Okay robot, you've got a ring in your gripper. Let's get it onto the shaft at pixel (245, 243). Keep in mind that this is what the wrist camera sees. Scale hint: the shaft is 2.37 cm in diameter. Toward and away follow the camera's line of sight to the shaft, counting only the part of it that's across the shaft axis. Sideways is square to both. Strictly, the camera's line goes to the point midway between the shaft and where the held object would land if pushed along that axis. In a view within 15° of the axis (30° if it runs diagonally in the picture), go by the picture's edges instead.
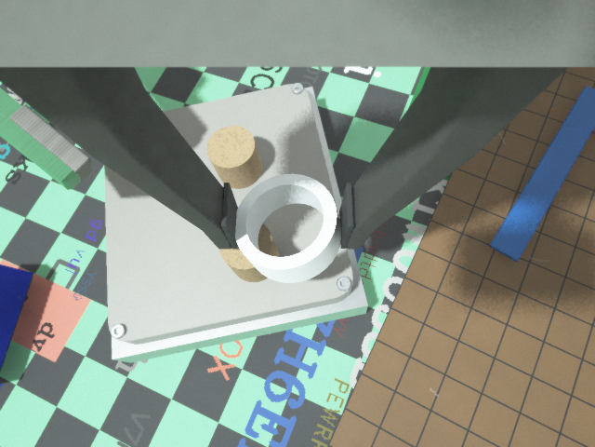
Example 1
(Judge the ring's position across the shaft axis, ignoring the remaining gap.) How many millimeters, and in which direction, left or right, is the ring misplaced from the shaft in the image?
20 mm, right
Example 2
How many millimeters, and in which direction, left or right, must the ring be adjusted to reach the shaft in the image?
20 mm, left
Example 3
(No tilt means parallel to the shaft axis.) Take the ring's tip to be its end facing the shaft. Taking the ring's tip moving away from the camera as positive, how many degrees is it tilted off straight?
-6°
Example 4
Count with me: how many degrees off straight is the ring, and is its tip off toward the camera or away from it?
6 degrees, toward the camera.
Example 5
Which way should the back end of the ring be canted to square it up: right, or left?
It should be canted right.
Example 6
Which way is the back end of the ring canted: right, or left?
It's canted left.
